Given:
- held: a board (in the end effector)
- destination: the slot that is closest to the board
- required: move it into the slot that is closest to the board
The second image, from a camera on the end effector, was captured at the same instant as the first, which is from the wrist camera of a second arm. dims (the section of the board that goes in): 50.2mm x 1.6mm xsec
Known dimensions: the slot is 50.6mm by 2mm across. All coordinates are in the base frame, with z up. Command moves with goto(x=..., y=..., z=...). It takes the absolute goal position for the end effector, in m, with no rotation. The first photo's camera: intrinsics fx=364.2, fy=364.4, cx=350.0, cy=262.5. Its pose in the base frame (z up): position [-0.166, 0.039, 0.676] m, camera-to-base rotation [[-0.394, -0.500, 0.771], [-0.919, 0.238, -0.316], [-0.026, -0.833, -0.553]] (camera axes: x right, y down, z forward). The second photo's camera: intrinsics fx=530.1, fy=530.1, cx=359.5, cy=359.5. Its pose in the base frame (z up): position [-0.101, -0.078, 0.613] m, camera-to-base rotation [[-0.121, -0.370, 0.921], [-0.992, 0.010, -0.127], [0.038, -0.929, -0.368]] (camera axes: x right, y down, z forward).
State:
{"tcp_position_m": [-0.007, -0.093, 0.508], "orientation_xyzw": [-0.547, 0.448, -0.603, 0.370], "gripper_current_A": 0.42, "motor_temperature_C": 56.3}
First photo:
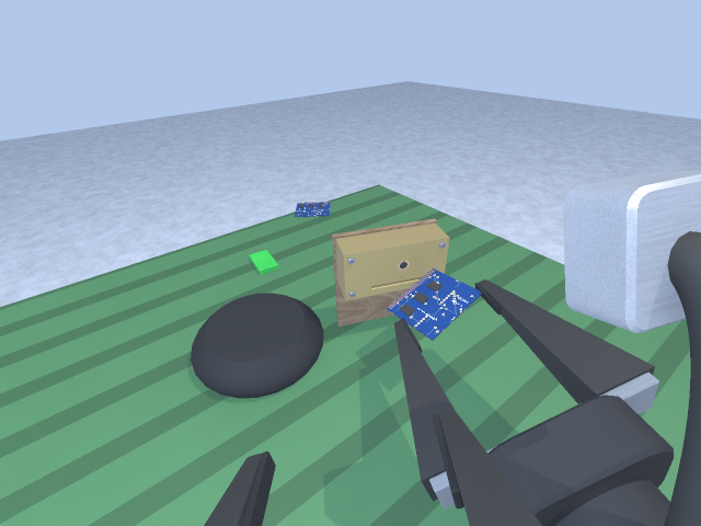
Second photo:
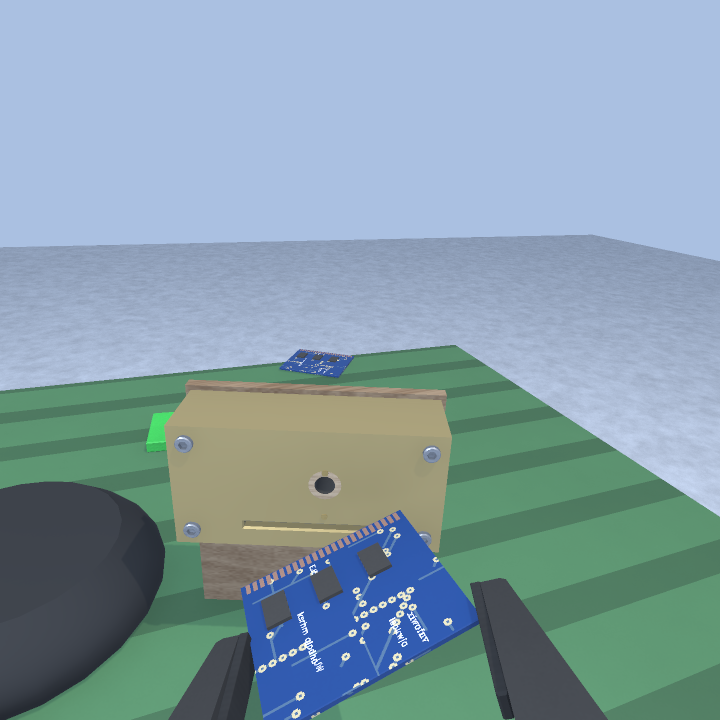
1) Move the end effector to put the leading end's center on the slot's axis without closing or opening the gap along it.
goto(x=-0.007, y=-0.092, z=0.505)
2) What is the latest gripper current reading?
0.42 A
